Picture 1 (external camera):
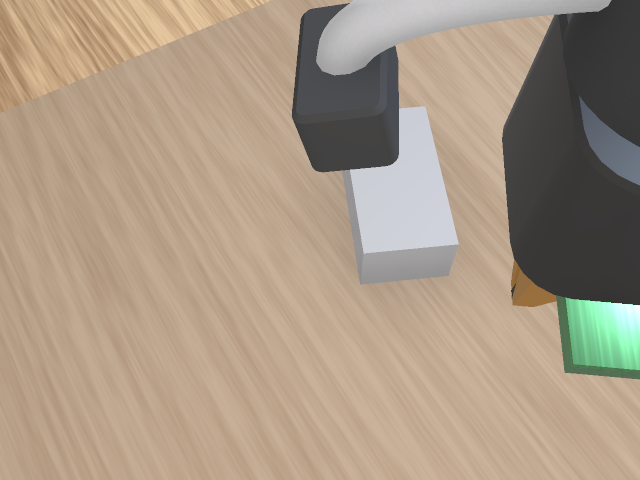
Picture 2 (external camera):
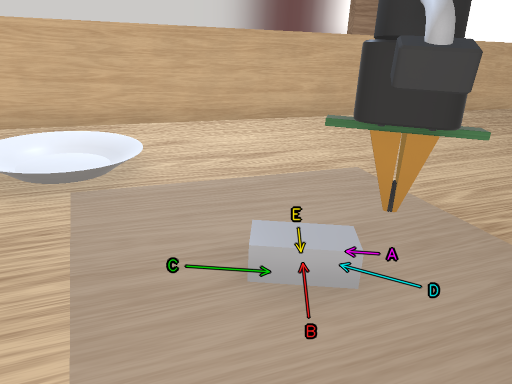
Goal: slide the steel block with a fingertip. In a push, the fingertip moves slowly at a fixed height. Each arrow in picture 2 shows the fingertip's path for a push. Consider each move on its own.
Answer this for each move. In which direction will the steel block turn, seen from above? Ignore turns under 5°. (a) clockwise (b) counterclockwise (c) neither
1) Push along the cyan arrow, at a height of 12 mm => c
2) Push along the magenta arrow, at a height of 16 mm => c
